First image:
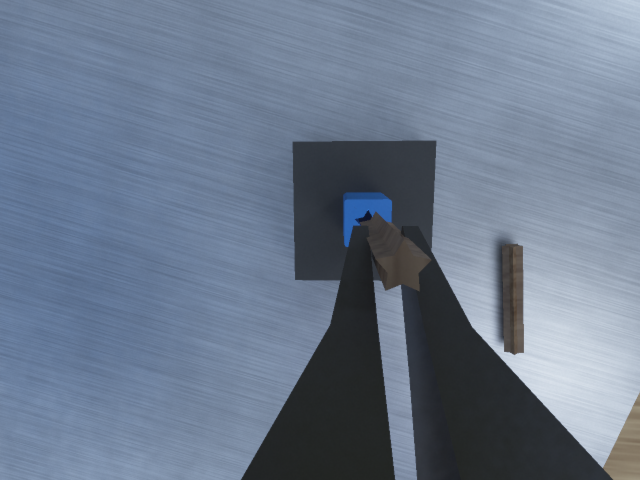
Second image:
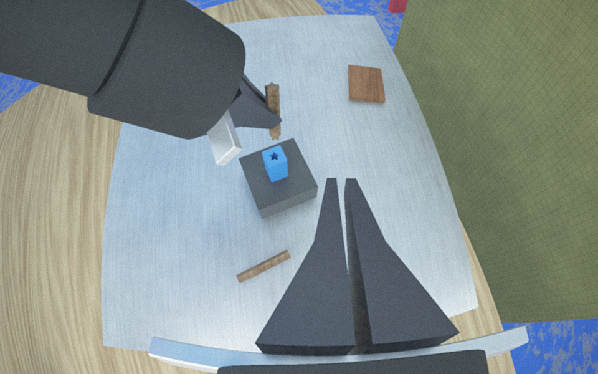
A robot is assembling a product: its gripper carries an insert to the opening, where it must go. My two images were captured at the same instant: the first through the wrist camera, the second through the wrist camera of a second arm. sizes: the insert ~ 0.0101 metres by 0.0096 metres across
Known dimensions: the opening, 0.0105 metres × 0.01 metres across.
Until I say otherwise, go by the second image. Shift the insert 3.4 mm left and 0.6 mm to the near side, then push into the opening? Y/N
Yes. It's already straight, so go ahead.
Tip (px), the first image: (375, 227)
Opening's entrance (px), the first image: (367, 223)
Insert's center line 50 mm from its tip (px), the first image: (395, 257)
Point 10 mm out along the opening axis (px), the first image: (369, 227)
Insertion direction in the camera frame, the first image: [0.04, -0.19, 0.98]
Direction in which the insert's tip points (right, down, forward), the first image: [0.04, -0.15, 0.99]
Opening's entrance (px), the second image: (274, 156)
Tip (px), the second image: (275, 136)
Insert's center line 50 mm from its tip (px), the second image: (272, 96)
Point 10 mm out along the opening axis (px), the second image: (273, 150)
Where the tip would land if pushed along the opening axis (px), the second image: (277, 155)
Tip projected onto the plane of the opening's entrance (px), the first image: (368, 214)
